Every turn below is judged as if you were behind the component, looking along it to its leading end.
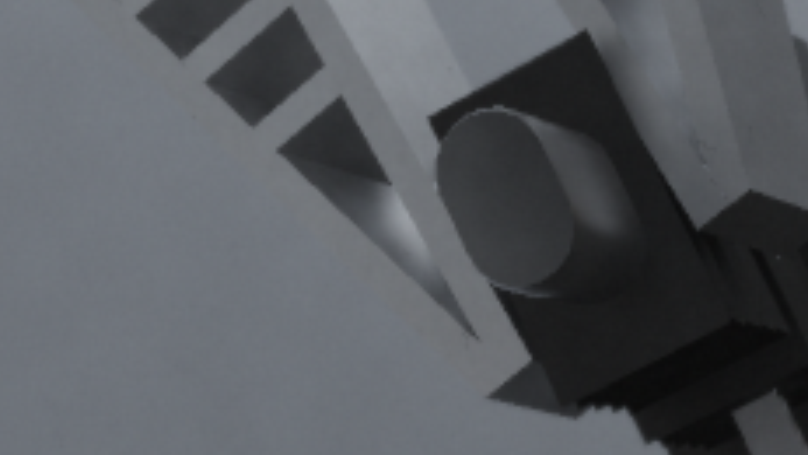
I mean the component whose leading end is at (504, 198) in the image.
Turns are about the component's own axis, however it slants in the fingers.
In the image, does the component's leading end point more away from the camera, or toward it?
toward
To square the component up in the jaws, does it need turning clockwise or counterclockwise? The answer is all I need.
clockwise
